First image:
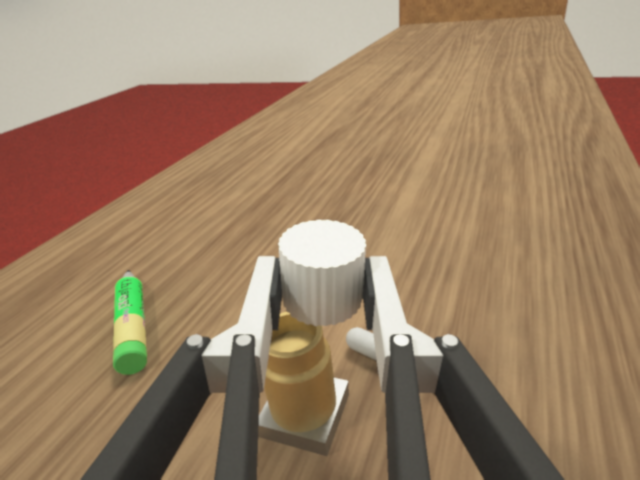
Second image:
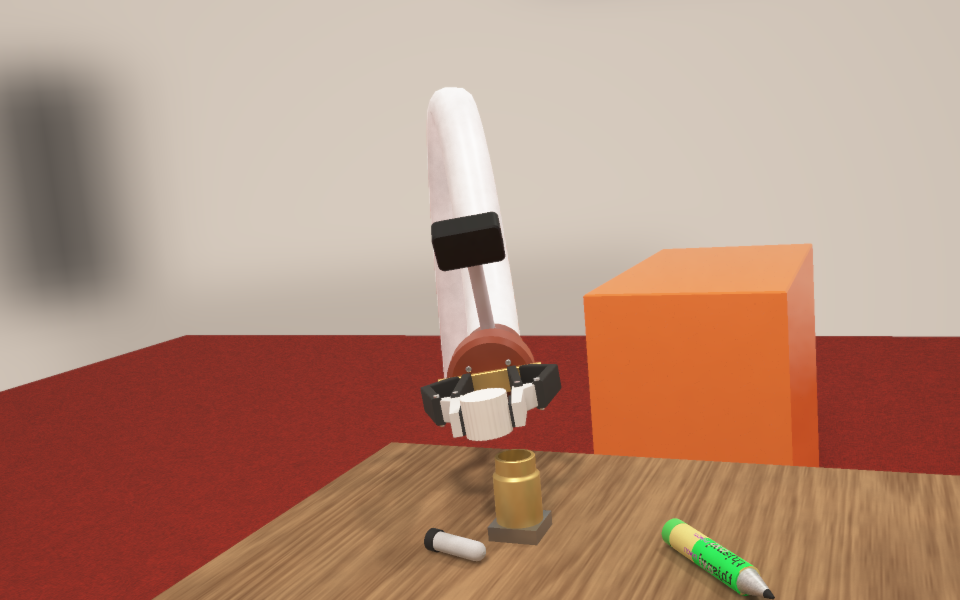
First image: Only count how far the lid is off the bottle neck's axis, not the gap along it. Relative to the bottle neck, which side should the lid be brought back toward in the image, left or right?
Left
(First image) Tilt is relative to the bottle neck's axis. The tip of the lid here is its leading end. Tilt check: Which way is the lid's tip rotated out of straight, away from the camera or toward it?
The tip is rotated 2° away from the camera.
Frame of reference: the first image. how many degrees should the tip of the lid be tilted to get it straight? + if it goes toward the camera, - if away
+2°
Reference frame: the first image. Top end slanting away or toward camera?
toward
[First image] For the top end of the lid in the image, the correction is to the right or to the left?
left
